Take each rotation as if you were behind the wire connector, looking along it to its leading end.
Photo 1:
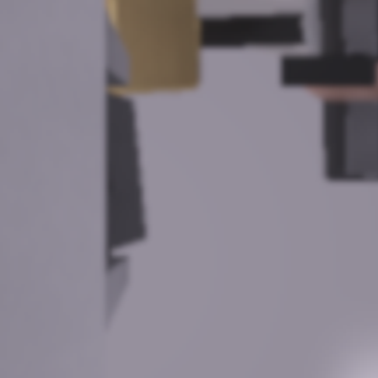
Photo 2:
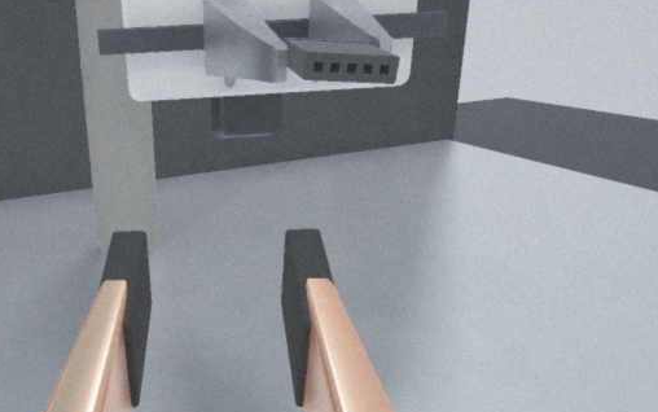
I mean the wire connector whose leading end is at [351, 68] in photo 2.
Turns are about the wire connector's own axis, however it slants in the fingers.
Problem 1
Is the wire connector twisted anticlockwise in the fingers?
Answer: Yes
